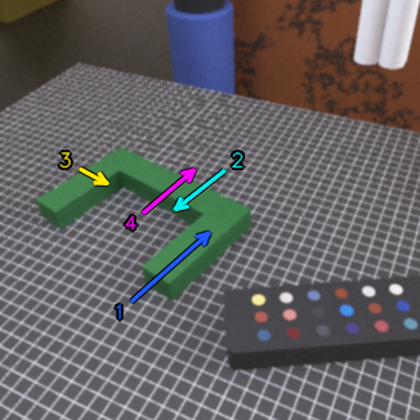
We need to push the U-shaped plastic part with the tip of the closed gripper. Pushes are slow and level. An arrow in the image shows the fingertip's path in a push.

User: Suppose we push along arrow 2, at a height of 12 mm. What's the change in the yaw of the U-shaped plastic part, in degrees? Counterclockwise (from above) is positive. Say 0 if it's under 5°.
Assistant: -19
